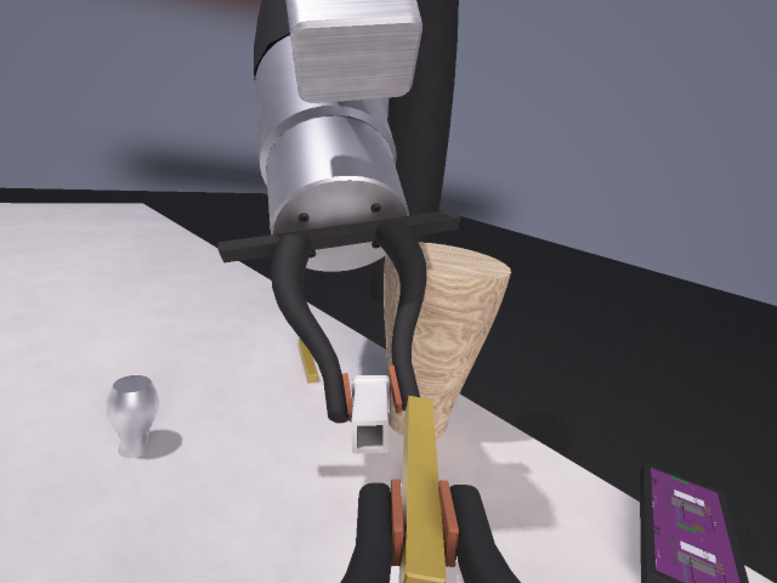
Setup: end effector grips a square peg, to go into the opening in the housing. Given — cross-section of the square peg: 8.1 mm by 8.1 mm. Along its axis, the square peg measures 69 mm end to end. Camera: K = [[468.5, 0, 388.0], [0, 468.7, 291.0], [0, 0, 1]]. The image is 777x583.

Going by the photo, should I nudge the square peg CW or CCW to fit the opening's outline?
Nudge it 10° CCW.
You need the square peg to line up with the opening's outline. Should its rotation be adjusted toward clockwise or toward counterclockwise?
It should be adjusted toward counterclockwise.
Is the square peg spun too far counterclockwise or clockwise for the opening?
Clockwise
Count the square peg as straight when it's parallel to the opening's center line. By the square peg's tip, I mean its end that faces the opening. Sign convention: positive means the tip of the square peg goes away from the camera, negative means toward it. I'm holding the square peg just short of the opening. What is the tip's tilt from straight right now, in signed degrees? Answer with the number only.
-2
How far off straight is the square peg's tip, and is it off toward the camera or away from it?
2°, toward the camera
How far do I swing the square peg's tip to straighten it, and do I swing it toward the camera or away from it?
2°, away from the camera
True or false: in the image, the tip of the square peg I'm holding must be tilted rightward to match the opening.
False
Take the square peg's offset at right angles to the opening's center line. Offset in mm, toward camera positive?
10.8 mm
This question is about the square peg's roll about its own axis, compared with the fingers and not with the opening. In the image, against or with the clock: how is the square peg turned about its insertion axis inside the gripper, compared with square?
with the clock
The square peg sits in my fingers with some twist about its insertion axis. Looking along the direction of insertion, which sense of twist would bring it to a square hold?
Counterclockwise
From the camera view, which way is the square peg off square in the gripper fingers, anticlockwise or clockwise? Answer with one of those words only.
clockwise
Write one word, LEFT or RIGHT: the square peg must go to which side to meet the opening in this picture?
LEFT
